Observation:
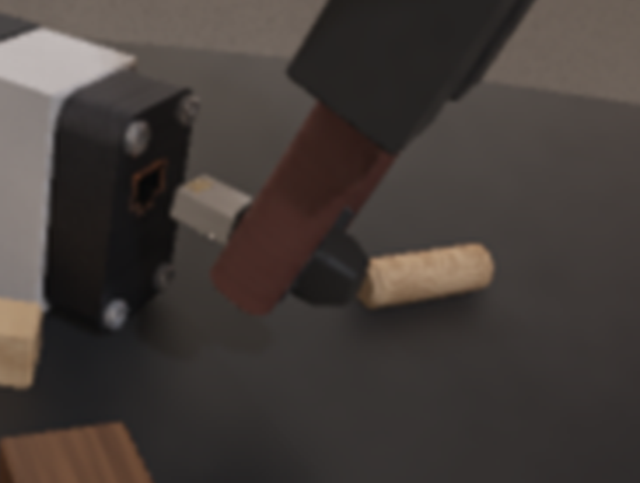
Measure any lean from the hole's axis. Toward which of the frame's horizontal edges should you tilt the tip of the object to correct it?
Toward the bottom edge

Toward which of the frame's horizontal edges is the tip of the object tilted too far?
Toward the top edge

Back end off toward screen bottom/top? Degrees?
Toward screen bottom, 5.7°
